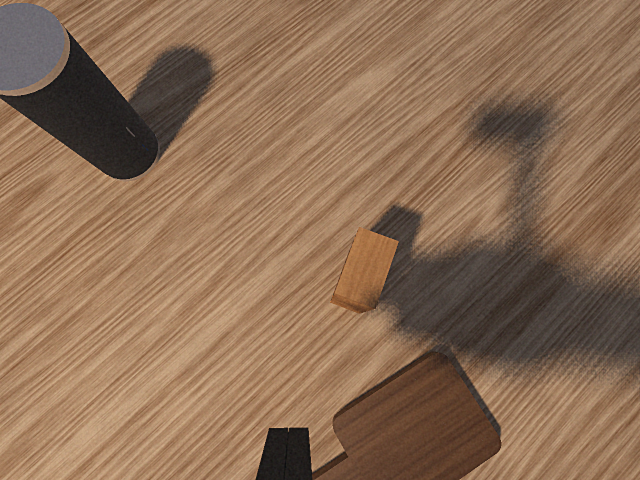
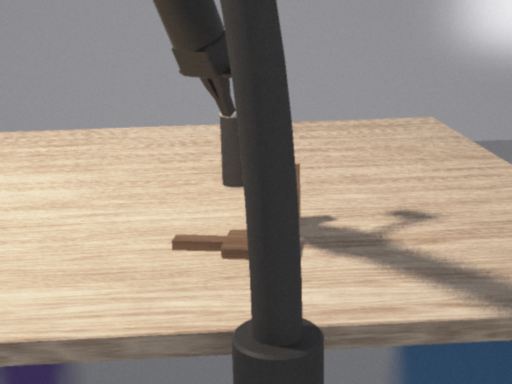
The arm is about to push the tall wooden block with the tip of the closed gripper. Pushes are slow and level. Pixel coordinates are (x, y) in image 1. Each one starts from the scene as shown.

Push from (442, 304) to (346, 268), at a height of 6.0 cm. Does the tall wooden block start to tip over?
Yes.

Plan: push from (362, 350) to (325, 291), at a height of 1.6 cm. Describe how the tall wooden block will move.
It slides, and turns clockwise by about 30° (seen from above).
